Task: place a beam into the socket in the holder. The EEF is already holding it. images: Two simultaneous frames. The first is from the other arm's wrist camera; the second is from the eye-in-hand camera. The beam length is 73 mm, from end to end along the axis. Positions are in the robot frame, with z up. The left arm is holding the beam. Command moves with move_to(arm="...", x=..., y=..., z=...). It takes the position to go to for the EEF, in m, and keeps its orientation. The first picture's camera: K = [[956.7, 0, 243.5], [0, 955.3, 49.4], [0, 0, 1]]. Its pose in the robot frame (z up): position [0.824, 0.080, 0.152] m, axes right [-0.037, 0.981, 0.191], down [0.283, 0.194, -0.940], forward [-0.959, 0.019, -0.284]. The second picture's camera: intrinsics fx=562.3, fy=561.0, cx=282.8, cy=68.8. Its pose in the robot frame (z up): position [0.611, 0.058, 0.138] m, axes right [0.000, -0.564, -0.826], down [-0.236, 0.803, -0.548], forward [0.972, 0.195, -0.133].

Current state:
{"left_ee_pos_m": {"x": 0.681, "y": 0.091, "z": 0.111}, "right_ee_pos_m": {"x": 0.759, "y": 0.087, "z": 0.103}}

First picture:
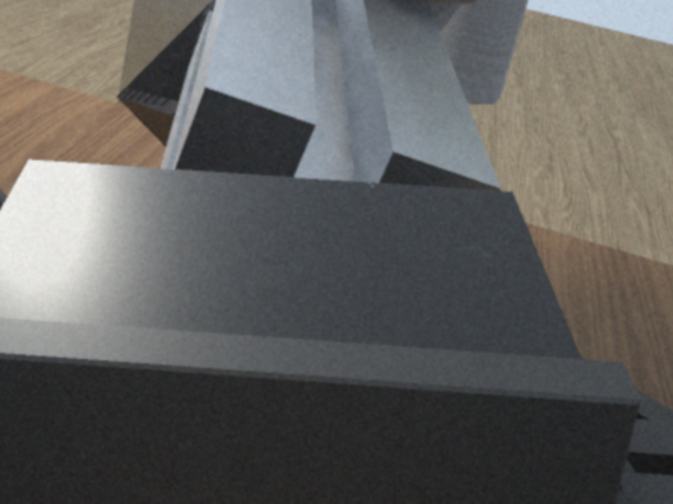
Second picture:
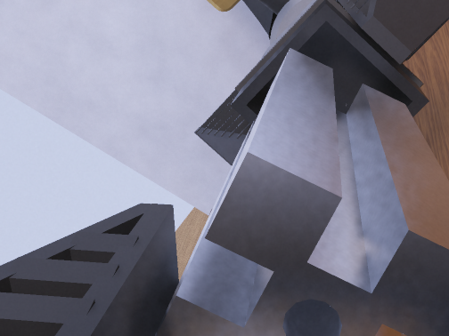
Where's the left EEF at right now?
{"x": 0.681, "y": 0.091, "z": 0.111}
